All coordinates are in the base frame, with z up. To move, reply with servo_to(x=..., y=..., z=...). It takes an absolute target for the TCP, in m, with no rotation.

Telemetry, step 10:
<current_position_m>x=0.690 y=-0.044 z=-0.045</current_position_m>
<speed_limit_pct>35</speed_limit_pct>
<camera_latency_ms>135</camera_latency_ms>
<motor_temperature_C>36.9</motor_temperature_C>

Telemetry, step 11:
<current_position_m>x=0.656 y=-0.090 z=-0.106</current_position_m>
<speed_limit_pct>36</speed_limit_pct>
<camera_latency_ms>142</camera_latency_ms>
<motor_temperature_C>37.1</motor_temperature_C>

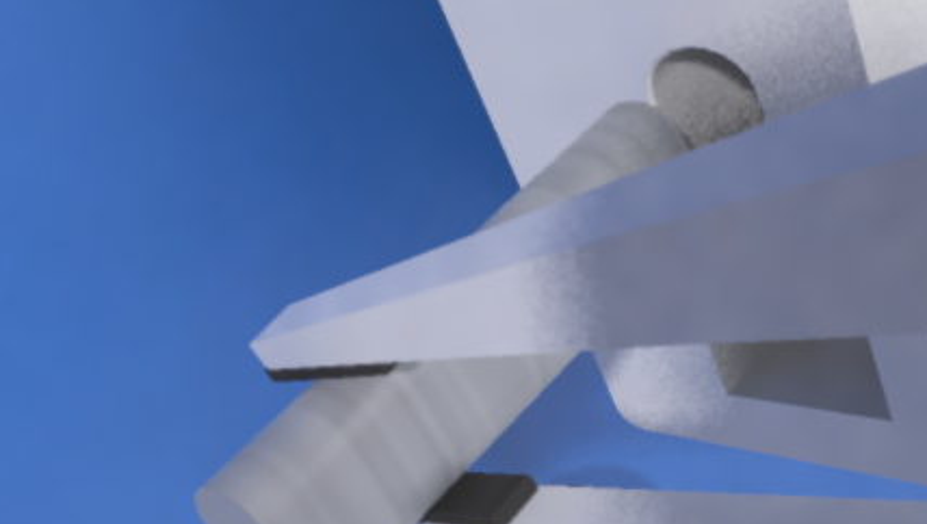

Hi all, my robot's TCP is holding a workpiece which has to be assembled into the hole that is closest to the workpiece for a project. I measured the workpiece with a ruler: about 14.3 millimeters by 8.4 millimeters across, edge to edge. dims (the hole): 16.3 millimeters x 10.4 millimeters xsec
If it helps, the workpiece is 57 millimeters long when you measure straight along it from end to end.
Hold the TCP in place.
servo_to(x=0.656, y=-0.090, z=-0.106)
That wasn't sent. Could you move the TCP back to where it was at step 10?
servo_to(x=0.690, y=-0.044, z=-0.045)
